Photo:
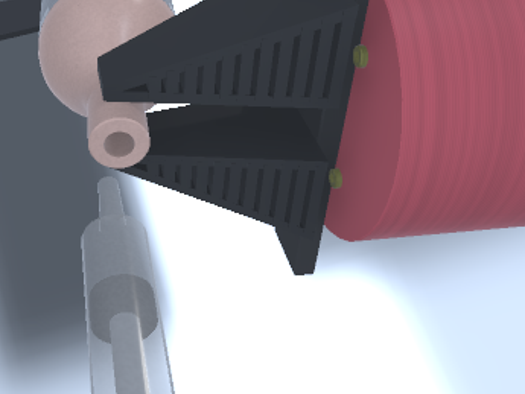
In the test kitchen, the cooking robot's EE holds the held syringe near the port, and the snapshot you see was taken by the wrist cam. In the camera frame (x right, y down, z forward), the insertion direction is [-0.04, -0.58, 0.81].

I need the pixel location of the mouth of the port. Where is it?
(119, 144)
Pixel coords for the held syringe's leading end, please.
(108, 184)
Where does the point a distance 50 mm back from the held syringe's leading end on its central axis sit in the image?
(130, 370)
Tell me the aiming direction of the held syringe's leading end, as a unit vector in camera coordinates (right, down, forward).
[-0.07, -0.58, 0.81]
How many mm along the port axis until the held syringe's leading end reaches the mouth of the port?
7.1 mm
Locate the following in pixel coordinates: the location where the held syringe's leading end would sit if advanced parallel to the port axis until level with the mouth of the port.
(106, 165)
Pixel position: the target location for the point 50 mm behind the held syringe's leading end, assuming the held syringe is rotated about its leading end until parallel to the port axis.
(120, 370)
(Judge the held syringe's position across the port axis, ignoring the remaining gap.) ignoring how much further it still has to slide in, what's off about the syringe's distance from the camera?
it's too far
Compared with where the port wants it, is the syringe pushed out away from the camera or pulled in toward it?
Pushed out
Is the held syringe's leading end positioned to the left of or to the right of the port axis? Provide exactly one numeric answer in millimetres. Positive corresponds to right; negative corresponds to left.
-3.2
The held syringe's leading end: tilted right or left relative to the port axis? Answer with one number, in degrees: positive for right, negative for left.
-2
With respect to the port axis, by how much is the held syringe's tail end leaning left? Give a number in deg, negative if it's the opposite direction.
-2
